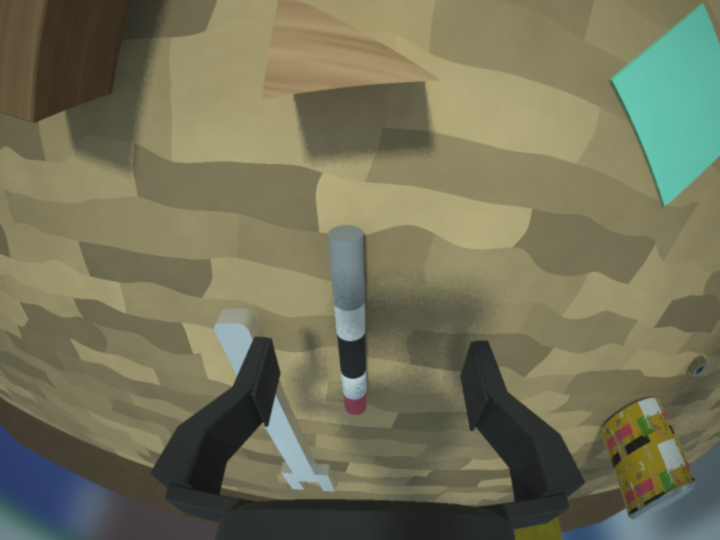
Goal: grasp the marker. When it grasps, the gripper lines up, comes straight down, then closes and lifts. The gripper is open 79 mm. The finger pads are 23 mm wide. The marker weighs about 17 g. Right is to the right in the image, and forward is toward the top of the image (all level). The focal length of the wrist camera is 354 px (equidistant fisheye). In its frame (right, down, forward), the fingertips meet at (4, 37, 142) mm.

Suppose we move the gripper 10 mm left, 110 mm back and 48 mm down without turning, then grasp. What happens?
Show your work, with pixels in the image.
Open fingertips: (301, 403) and (408, 406)
Their height above the table: 6 mm
Way in: clear.
The fingers overlap it by 10 mm from their tips.
Width at the pads: 15 mm
Once gripped, the pads press on it head-on.
Weight: about 17 g
Center of mass: (351, 339), 68 mm horizontally from the middle of where it's gripped
The pads can hold that.
Answer: It's held firmly, and lifts cleanly.
